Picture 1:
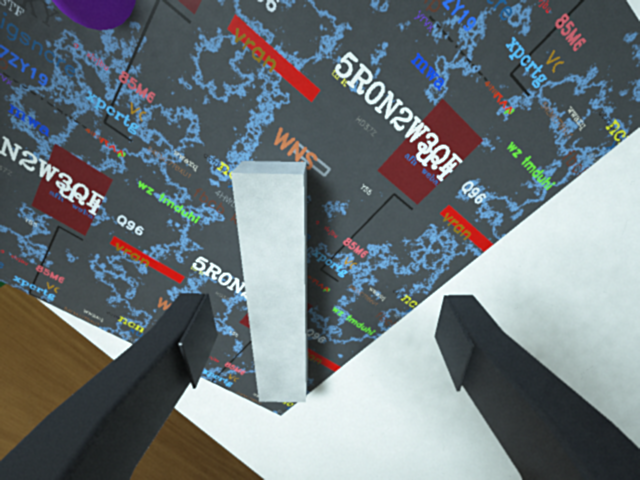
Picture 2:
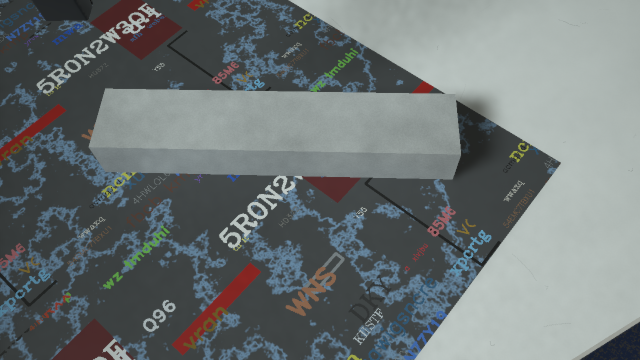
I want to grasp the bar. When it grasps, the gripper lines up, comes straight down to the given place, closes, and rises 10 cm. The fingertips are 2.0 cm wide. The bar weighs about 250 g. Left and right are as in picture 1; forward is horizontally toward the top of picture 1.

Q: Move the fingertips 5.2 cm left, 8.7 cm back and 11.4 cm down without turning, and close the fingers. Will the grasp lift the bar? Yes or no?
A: Yes
